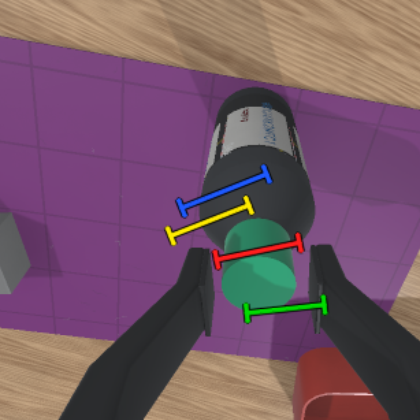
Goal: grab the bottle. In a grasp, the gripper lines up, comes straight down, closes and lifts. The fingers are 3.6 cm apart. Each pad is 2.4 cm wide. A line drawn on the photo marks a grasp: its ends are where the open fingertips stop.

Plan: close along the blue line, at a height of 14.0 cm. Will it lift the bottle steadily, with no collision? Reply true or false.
false
